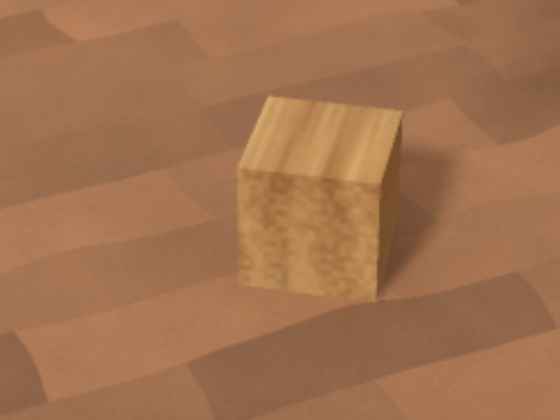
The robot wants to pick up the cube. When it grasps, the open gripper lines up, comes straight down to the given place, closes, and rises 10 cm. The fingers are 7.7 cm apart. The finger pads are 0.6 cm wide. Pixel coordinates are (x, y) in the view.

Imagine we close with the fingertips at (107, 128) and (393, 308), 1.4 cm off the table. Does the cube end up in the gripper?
No
